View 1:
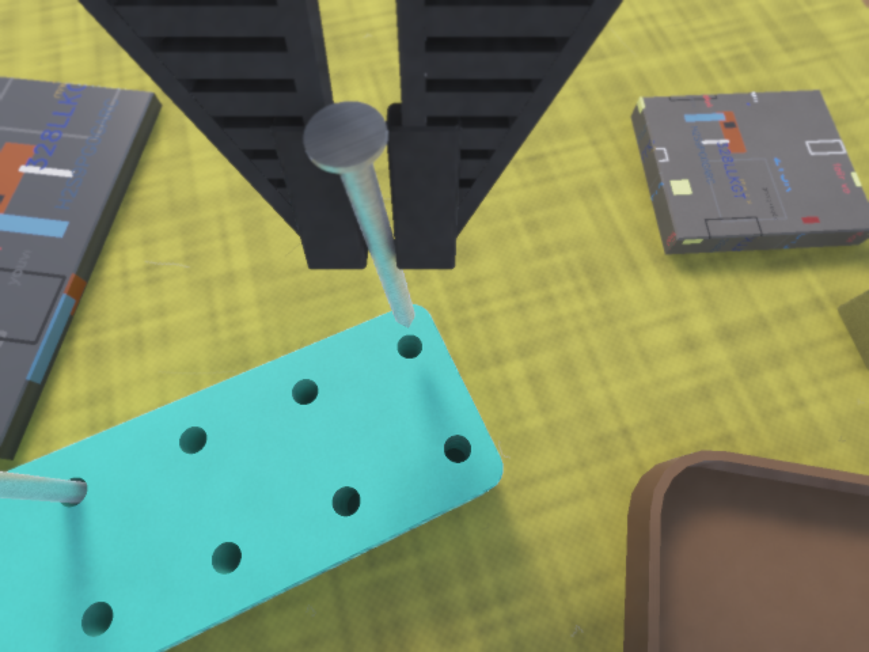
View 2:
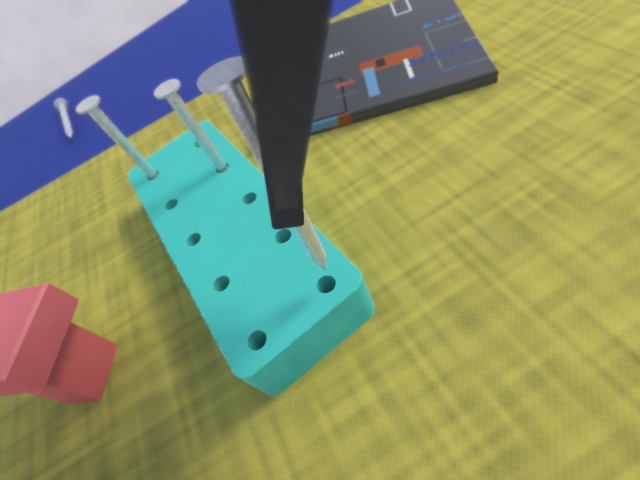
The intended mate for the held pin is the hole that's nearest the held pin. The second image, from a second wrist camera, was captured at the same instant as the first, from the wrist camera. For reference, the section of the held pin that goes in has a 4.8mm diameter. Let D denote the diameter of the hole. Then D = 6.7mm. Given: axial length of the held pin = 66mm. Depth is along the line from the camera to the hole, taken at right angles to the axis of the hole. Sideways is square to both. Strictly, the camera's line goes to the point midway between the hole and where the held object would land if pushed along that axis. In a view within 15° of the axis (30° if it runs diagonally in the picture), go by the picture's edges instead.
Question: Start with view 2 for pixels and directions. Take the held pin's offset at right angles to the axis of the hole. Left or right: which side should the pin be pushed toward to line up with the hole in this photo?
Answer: left

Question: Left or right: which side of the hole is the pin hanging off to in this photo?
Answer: right

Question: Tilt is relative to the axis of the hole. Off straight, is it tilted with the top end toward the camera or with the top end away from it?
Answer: Top away

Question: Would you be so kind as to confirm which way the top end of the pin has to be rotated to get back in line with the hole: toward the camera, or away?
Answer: Toward
